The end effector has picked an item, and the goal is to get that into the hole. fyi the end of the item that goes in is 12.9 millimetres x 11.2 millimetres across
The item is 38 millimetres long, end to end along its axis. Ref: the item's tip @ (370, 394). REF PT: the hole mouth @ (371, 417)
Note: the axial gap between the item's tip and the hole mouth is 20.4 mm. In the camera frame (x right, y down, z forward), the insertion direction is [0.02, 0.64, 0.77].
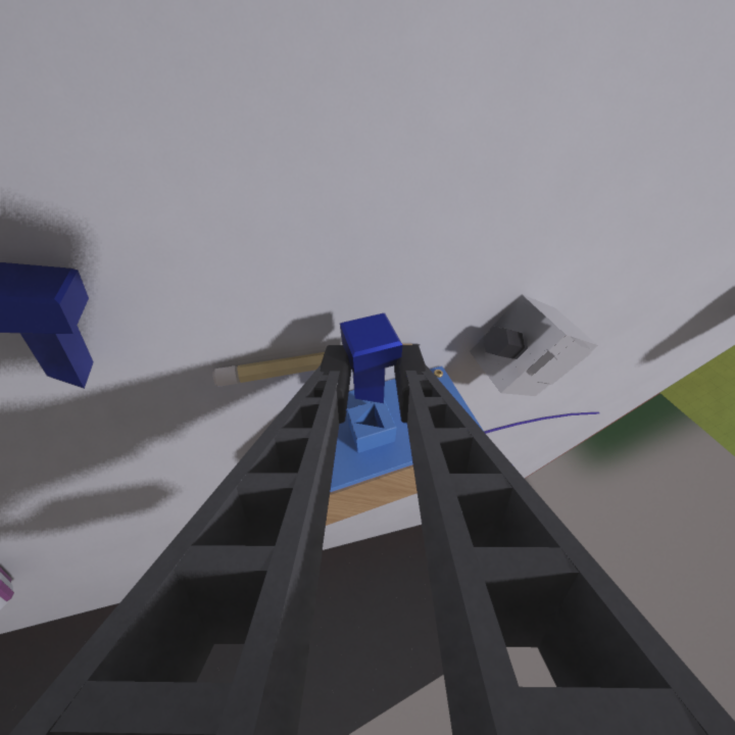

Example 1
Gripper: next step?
It's lined up and straight, so guide it straight in.
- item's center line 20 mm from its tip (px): (370, 365)
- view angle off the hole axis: 30 deg
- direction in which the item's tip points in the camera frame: [0.02, 0.64, 0.77]
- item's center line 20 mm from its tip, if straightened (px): (370, 365)
